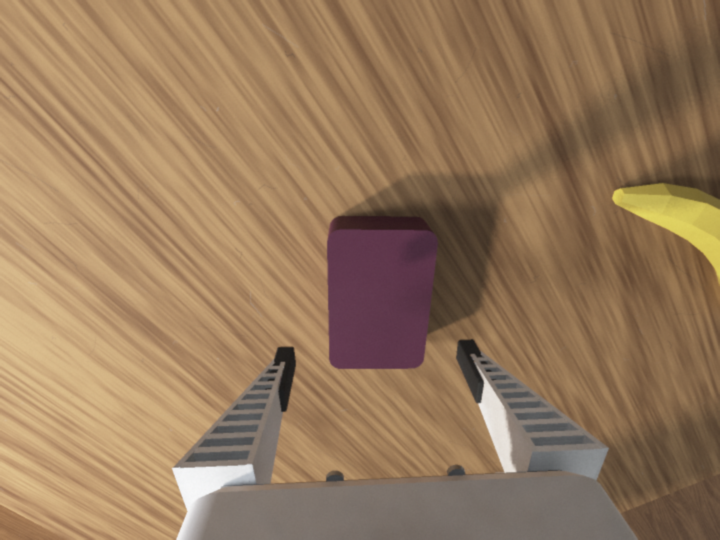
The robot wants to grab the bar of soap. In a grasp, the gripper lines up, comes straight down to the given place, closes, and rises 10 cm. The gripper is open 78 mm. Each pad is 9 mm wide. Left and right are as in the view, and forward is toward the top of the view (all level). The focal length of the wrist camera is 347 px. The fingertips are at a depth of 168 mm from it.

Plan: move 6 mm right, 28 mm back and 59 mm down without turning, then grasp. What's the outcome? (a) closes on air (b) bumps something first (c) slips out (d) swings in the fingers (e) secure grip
e
